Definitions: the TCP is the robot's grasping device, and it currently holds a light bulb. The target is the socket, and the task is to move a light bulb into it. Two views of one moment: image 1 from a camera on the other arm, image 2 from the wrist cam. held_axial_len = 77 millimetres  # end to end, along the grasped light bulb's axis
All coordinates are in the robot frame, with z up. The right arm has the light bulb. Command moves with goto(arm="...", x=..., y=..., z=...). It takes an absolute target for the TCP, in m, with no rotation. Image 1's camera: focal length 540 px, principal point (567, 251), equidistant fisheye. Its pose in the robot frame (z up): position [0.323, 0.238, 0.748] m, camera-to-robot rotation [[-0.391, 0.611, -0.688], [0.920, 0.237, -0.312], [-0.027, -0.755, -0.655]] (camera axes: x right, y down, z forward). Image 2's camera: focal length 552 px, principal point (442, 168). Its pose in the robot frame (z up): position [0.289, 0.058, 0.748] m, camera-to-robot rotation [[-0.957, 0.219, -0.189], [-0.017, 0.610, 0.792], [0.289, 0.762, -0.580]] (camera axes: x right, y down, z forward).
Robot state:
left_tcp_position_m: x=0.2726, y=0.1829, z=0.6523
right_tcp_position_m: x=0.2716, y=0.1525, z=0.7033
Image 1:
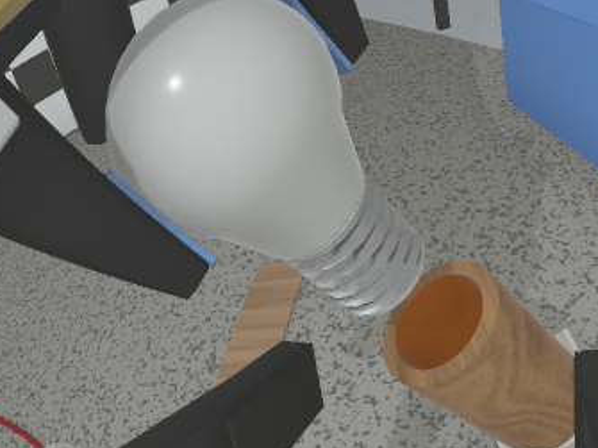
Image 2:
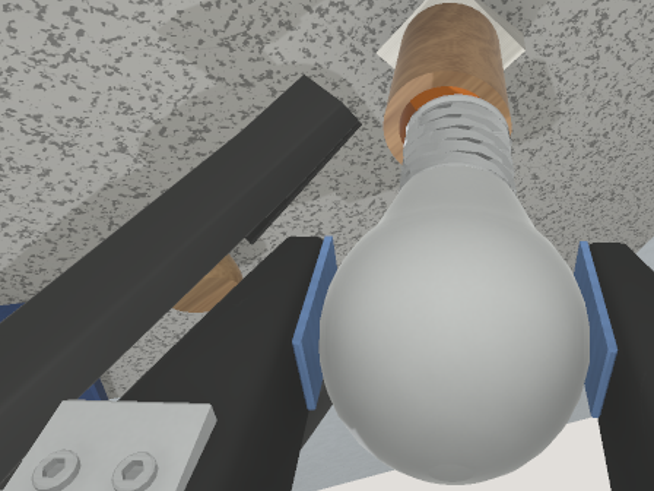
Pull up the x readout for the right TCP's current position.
0.2716 m
